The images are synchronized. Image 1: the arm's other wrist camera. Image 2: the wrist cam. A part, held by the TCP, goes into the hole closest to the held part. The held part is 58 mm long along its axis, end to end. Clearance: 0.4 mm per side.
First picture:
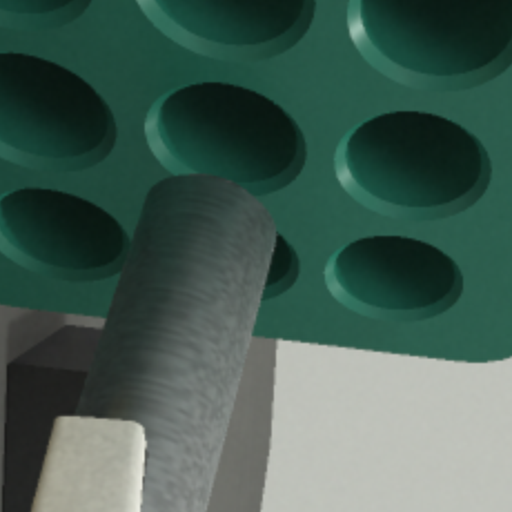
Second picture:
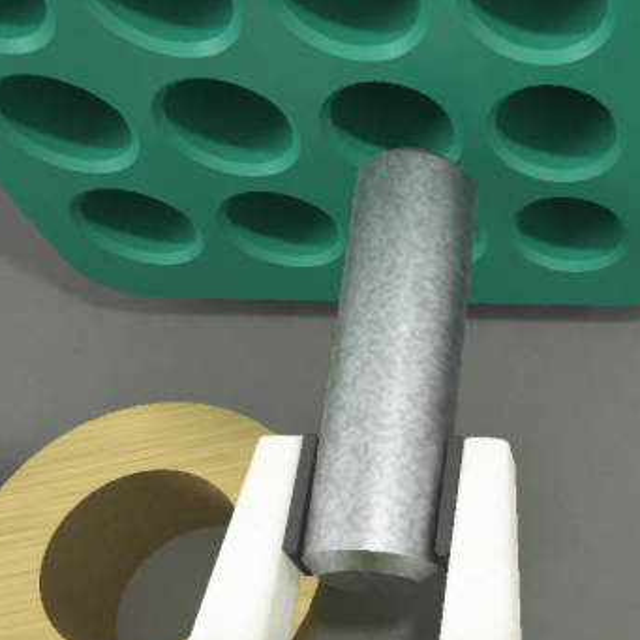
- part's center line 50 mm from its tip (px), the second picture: (378, 520)
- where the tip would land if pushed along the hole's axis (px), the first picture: (221, 167)
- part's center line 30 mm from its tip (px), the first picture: (154, 413)
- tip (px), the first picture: (214, 209)
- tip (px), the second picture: (420, 174)
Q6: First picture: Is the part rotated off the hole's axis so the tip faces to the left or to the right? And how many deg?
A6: right, 5.1°
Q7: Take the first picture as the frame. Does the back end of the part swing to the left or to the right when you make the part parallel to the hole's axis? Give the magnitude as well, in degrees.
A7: right, 5.1°
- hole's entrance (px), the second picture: (391, 133)
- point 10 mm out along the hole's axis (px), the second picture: (382, 190)
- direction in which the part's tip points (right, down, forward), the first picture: [0.13, -0.87, 0.47]
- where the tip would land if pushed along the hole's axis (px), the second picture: (425, 137)
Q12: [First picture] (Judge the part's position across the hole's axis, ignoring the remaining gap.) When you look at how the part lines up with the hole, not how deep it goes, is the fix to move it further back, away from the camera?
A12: No
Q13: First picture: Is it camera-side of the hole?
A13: No.
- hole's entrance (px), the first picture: (226, 142)
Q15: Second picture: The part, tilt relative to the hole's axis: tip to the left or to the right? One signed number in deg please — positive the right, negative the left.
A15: -1.1
